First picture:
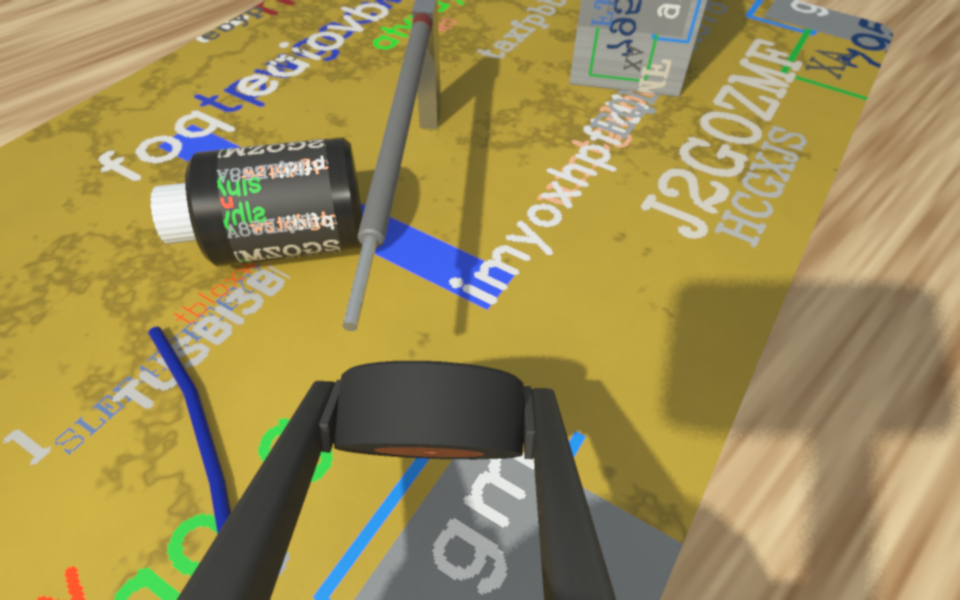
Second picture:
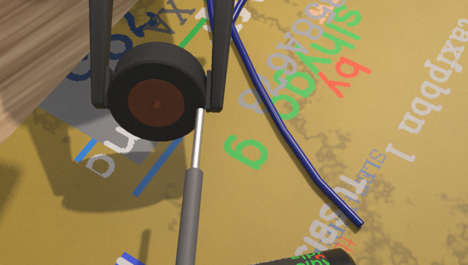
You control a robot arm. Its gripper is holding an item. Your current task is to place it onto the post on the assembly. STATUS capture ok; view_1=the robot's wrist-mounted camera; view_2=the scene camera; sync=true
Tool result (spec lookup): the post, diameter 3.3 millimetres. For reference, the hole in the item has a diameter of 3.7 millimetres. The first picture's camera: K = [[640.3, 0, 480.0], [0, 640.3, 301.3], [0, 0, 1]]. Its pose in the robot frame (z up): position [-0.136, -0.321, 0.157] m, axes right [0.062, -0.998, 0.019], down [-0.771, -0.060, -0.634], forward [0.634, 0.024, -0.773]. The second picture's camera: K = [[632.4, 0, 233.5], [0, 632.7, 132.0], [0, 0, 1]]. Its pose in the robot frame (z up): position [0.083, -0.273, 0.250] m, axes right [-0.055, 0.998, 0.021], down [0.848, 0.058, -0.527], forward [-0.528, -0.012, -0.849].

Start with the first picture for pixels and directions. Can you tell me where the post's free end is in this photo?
(349, 326)

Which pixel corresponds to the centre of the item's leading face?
(433, 379)

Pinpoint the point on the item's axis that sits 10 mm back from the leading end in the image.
(430, 425)

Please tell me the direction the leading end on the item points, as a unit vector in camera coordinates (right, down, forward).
[0.03, -0.95, 0.30]

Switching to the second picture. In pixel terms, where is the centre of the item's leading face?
(156, 103)

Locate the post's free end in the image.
(200, 110)

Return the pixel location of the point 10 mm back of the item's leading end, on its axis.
(158, 90)

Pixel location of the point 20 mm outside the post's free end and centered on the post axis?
(204, 69)

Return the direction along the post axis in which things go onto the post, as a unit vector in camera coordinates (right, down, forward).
[-0.06, 0.85, -0.53]

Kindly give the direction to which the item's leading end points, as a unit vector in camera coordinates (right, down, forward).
[-0.01, 0.59, -0.80]

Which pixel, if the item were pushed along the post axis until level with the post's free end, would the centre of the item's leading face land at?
(154, 118)

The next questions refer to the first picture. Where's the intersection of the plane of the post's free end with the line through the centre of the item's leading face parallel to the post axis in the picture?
(436, 352)

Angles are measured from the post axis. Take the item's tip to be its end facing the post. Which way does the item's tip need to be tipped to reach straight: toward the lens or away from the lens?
Away from the lens, by 21°.

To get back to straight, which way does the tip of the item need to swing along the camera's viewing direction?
Away from the camera

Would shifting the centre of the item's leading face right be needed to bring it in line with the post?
no

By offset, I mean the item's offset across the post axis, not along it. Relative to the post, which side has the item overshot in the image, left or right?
Right

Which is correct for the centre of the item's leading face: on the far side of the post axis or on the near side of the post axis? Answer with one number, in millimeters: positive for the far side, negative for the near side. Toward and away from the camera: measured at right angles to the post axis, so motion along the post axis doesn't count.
4.1

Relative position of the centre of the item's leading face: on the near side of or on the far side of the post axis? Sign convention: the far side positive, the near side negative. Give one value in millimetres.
4.1

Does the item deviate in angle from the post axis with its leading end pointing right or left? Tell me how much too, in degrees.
6° left

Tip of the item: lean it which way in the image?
Right

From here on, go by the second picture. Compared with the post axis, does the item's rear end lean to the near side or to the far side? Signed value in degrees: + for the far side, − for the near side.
22

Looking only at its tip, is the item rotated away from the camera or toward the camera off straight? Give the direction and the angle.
Toward the camera, 22°
